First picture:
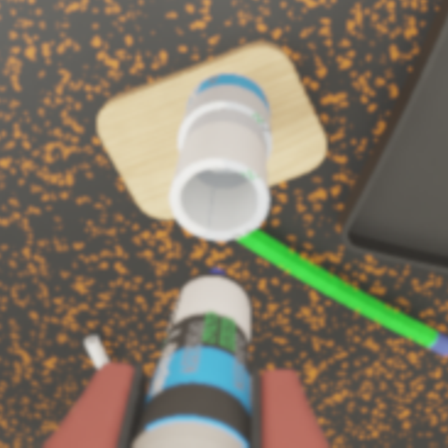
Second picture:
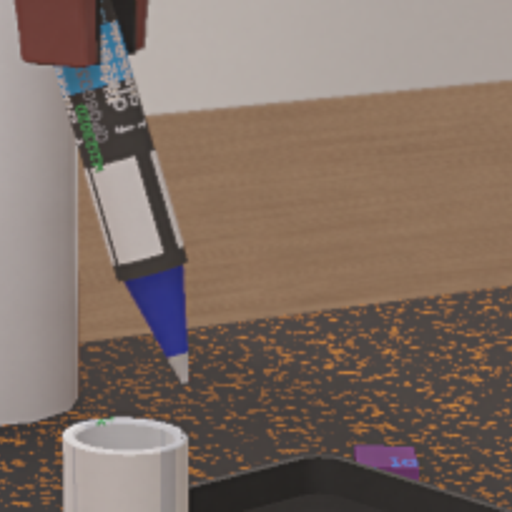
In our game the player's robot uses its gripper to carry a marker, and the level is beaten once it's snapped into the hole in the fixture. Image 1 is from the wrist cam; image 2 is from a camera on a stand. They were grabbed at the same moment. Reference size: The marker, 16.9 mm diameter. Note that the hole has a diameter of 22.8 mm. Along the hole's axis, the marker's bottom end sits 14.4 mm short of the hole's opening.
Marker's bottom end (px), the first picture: (217, 270)
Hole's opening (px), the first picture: (219, 201)
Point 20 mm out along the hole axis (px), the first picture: (215, 238)
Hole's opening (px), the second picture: (125, 435)
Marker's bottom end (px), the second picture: (185, 382)
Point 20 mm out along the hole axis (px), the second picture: (124, 349)
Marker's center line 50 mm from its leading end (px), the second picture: (122, 168)
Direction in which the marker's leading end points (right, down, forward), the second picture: [0.27, 0.96, -0.12]
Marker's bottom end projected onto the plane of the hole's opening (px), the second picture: (185, 444)
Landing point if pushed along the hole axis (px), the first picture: (220, 243)
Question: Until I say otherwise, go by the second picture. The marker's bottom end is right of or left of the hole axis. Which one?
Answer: Right
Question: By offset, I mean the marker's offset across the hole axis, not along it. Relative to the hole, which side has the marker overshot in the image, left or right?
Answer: Right
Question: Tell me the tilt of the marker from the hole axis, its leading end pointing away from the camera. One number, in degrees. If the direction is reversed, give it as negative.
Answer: -9
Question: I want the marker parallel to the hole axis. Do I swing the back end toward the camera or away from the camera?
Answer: Toward
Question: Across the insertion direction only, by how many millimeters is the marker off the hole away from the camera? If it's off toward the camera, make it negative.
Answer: -6.5 mm
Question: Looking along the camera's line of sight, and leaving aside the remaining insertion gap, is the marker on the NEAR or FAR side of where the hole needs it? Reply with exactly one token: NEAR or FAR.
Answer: NEAR
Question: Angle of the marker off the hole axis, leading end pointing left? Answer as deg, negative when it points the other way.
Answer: -16
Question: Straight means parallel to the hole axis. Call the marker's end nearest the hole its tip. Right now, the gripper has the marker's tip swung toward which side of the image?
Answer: Right
